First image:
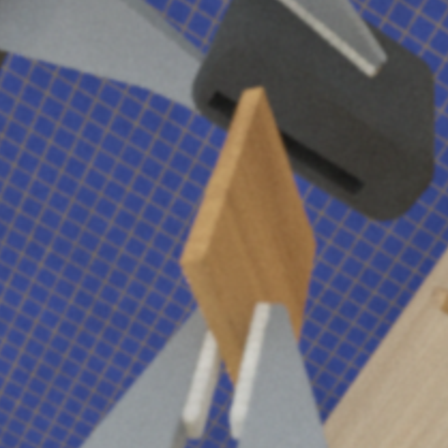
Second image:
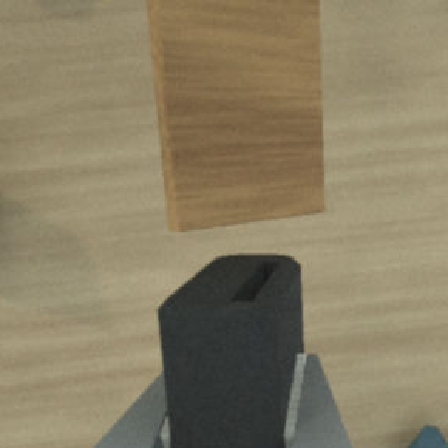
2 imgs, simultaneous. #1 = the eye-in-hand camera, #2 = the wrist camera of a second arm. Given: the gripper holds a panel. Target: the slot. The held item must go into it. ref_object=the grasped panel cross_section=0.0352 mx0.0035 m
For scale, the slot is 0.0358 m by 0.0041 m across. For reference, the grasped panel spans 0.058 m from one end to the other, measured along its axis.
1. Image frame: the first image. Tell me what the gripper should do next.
Twist the panel 41° counterclockwise, as seen from its rear end. Then push it straight in.

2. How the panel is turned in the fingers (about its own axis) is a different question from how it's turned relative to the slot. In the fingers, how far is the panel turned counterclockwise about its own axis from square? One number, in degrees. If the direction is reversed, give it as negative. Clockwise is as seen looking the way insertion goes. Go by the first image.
+12

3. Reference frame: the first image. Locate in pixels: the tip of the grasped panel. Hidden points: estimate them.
(282, 171)

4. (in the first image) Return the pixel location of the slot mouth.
(288, 145)

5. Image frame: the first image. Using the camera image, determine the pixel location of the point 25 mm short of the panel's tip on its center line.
(264, 238)

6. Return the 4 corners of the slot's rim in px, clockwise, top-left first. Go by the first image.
(216, 89), (366, 183), (355, 197), (206, 104)

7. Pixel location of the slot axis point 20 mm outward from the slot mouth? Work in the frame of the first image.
(276, 193)

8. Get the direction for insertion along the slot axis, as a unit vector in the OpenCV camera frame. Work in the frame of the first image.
[0.00, -0.58, 0.81]

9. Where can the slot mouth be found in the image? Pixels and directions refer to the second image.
(257, 279)

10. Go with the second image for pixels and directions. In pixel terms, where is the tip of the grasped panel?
(253, 220)

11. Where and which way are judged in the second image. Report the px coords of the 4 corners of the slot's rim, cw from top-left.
(262, 262), (280, 262), (252, 300), (229, 300)

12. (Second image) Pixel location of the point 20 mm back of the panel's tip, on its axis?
(246, 110)

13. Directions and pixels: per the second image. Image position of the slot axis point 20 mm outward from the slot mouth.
(251, 174)

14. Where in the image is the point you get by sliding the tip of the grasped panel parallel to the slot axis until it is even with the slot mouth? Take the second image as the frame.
(256, 279)

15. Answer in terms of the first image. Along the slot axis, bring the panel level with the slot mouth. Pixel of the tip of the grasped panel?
(289, 144)
